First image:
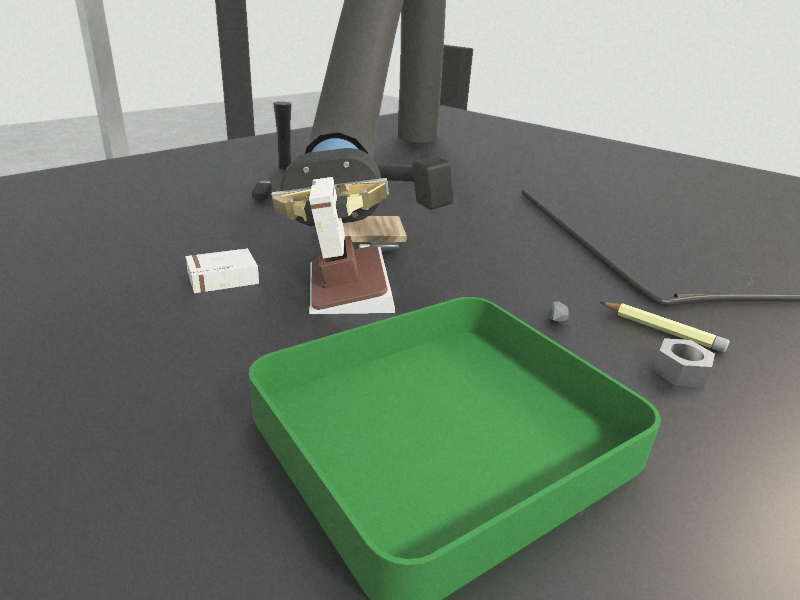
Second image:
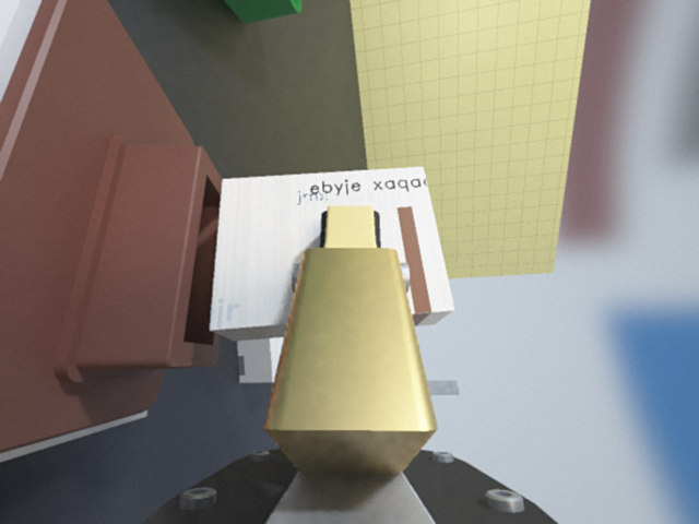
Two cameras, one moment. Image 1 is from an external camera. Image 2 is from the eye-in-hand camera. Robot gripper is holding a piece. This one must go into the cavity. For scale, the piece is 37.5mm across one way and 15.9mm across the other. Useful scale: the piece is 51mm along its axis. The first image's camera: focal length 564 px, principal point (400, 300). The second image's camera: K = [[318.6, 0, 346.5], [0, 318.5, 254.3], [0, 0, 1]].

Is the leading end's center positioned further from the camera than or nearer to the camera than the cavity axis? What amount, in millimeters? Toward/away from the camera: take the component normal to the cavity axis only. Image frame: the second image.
Further, 0.2 mm

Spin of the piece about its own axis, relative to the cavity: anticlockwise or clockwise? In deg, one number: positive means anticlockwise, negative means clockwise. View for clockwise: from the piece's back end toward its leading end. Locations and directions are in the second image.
-5.2

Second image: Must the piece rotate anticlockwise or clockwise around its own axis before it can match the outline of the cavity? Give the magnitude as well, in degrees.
Anticlockwise, 5.2°

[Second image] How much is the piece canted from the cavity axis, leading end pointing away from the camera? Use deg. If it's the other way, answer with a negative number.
1.0

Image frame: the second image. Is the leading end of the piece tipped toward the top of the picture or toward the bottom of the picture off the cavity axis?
Down

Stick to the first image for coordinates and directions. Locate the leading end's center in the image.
(334, 245)

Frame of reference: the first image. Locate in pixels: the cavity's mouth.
(335, 250)

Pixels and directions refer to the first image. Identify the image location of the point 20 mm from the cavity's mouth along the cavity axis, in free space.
(329, 228)

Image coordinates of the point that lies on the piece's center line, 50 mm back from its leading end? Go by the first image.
(321, 188)

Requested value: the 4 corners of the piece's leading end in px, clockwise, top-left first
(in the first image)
(326, 236), (344, 234), (343, 255), (323, 258)

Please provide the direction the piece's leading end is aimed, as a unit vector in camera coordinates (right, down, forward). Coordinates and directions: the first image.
[0.13, 0.82, 0.55]

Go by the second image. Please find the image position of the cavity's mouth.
(209, 262)

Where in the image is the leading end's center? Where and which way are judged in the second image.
(227, 260)

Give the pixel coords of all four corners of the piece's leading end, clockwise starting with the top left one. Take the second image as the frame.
(221, 179), (240, 212), (233, 341), (209, 330)

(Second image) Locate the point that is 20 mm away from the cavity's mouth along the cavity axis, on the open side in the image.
(290, 262)

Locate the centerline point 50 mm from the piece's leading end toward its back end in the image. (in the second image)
(424, 245)

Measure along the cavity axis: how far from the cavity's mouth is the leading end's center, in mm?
4.3 mm

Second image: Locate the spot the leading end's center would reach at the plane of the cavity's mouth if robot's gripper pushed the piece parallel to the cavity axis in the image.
(210, 260)

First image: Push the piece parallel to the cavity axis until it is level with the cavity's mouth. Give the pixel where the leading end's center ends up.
(335, 250)
